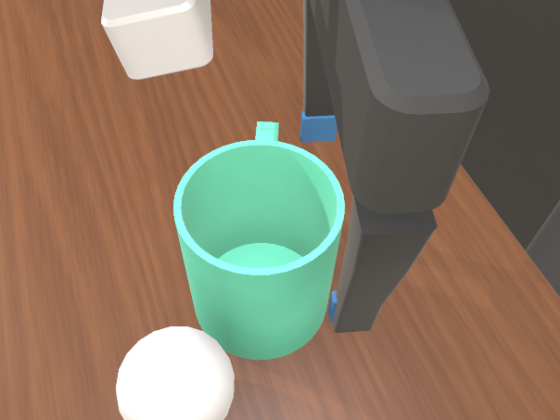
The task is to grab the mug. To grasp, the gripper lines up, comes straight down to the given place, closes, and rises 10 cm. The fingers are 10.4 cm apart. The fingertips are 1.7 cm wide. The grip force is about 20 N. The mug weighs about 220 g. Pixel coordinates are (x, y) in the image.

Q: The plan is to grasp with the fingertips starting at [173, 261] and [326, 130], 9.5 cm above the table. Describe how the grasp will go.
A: The fingers miss it, and close on air.
